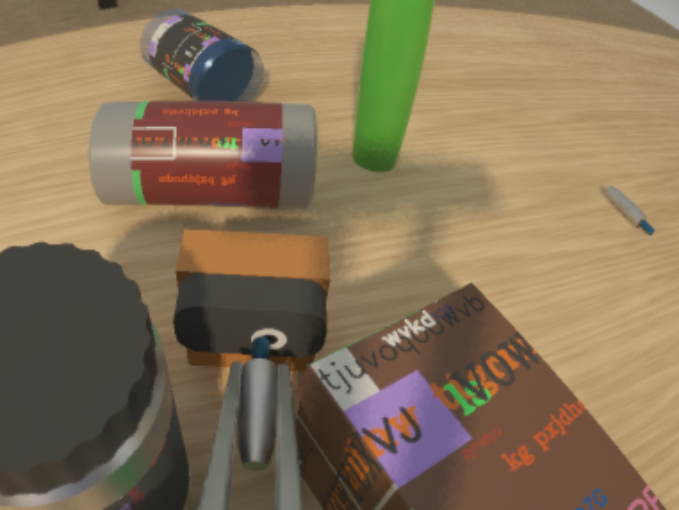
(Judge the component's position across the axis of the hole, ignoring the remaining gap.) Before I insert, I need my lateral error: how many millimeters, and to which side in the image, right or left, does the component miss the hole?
2.5 mm, left
